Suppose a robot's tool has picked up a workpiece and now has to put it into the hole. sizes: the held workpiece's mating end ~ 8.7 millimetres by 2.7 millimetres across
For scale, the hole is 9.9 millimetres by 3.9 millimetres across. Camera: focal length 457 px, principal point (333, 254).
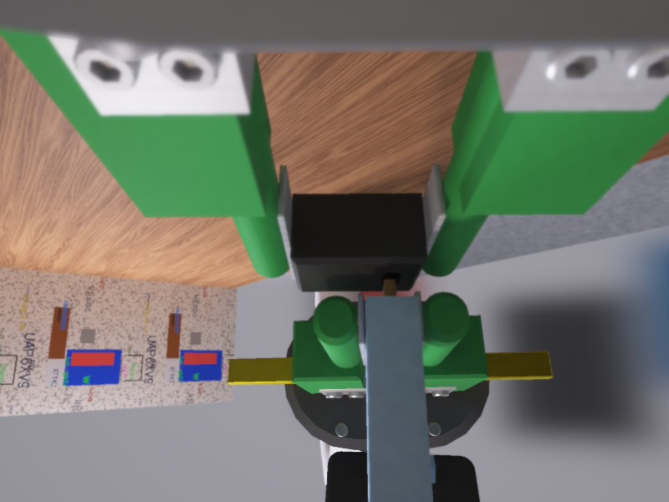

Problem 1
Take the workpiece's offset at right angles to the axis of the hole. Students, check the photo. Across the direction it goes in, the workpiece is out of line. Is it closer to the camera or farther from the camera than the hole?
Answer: Farther

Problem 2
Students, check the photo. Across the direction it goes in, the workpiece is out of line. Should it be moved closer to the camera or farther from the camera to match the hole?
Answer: Closer

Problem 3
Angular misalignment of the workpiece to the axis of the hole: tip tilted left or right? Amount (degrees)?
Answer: 0.6 deg right

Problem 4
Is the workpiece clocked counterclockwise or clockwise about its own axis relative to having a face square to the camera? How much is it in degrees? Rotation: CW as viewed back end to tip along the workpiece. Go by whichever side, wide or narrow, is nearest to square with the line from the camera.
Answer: 4.2 deg clockwise

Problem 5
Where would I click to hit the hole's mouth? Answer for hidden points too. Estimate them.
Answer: (390, 280)

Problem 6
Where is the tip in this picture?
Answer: (388, 286)

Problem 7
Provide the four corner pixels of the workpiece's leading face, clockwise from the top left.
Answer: (384, 279), (395, 279), (393, 292), (382, 292)

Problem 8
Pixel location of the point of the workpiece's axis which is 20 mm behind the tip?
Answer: (392, 375)

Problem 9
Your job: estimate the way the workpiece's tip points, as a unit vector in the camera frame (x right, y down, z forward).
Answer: [0.01, -0.90, 0.43]

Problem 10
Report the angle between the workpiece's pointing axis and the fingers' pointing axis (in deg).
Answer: 94.1

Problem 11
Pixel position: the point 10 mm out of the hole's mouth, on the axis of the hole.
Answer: (393, 323)

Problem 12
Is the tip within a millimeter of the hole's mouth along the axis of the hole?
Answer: Yes

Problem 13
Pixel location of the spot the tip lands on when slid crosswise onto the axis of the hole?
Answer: (391, 283)

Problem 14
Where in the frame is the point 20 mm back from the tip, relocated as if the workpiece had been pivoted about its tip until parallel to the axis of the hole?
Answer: (393, 376)

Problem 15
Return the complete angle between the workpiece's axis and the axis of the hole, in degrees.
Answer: 3.3
